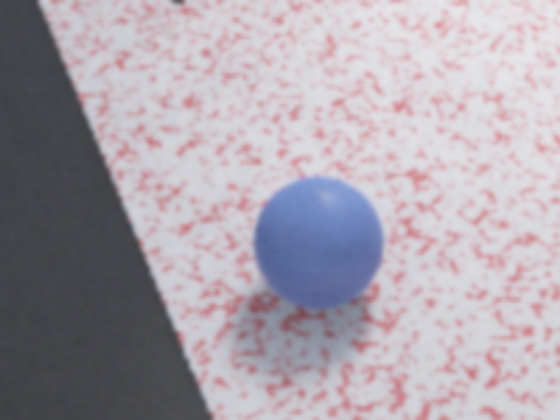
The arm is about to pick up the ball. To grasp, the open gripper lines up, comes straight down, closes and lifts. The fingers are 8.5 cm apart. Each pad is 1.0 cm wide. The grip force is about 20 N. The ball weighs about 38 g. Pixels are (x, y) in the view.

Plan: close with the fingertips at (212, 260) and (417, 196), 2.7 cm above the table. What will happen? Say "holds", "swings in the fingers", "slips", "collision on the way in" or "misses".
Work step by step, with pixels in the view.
Way in: clear.
The fingers overlap it by 2.2 cm from their tips.
Width at the pads: 4.8 cm
Once gripped, the pads press on it about 10° from head-on.
Weight: about 38 g
Center of mass: (318, 242), 0.5 cm horizontally from the middle of where it's gripped
The pads can hold that.
Answer: holds
